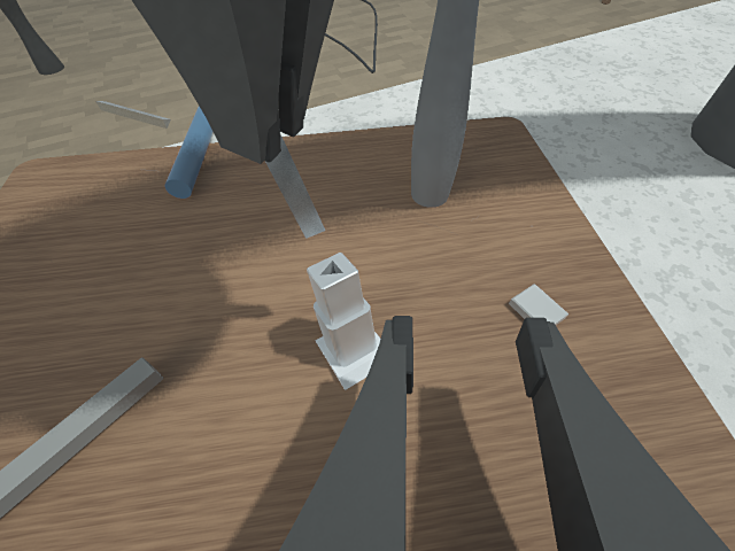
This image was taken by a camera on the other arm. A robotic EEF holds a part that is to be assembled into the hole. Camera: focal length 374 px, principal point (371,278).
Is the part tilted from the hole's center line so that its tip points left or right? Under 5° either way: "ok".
Right
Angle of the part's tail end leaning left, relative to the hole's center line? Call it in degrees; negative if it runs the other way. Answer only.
9
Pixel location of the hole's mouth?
(331,269)
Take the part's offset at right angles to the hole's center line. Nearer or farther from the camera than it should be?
farther
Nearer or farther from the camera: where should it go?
nearer
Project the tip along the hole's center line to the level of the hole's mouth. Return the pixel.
(320,251)
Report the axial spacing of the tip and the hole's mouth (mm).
9.7 mm
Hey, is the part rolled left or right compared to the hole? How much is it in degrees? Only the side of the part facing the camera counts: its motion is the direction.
Right, 15°
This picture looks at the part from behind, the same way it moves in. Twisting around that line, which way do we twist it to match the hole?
Clockwise.
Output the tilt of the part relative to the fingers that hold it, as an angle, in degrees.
24°
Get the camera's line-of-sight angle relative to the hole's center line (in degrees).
48°
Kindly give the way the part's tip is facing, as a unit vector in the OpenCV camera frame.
[0.24, 0.63, 0.74]
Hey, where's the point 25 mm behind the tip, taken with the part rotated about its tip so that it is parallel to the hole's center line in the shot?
(297,167)
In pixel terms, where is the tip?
(314,230)
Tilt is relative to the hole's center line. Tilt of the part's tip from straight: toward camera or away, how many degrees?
Away, 3°
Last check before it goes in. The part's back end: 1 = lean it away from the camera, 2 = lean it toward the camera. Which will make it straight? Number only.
1
